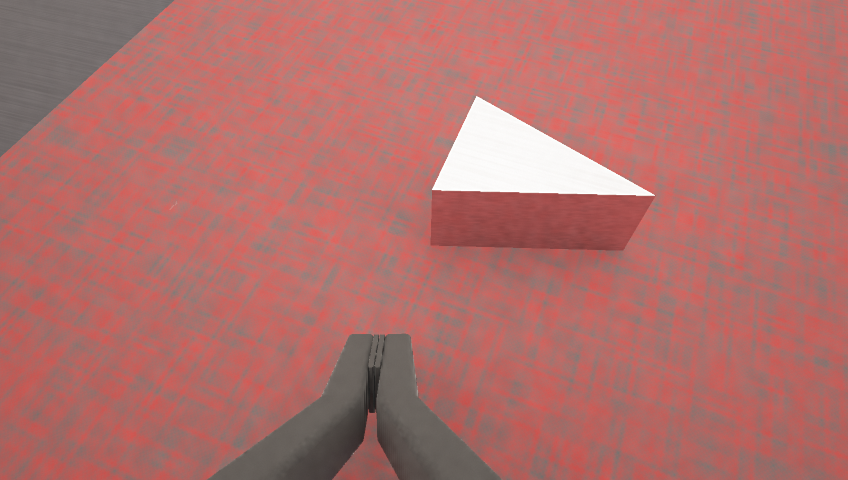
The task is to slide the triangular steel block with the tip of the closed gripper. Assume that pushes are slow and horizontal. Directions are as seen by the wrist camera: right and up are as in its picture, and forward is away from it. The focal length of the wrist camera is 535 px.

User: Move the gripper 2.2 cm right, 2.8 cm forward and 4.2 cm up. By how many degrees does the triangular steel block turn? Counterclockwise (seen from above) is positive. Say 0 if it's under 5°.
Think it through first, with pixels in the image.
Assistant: The push goes from (380, 355) to (461, 194).
In the image, it goes mostly up.
The center of mass is at (512, 188).
The push's line passes left of the center of mass.
Pushing up, left of the center of mass, turns it clockwise.
Answer: -24
